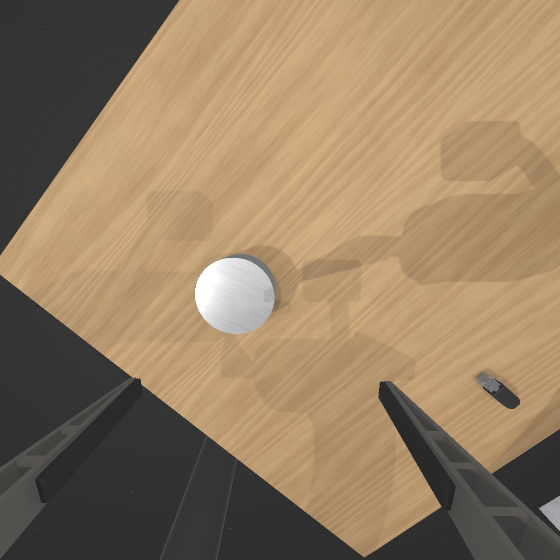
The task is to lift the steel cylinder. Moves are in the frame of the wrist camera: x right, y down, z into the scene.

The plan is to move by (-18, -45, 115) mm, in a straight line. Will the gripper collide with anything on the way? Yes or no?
Yes
